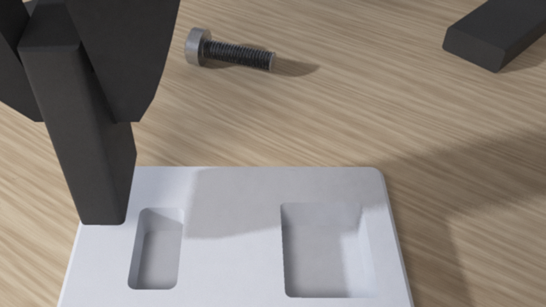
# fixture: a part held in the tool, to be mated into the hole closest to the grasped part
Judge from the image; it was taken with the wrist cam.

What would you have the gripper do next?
Swing the part's rear end 2.8° away from the camera, pivoting on its bottom. Move the part 11 mm right and 15 mm toward the camera. Then guide it straight in.

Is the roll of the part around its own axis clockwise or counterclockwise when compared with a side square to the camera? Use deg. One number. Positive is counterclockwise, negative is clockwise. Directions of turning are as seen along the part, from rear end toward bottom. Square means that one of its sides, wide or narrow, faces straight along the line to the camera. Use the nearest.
-20.7

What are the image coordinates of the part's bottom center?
(110, 185)

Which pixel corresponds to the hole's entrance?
(157, 246)

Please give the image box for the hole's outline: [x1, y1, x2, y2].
[125, 207, 184, 289]

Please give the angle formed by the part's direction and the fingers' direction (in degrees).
16.0

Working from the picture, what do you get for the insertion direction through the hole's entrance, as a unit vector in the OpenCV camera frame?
[0.01, 0.70, 0.72]

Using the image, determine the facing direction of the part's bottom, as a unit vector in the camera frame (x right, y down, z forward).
[0.01, 0.66, 0.75]

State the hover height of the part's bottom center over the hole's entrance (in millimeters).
19

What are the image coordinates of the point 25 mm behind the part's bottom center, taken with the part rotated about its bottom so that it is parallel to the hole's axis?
(96, 129)

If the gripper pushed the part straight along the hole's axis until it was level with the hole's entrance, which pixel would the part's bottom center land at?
(119, 221)

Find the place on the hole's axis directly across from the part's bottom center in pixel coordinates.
(150, 210)

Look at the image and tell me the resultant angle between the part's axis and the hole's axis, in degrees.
2.9
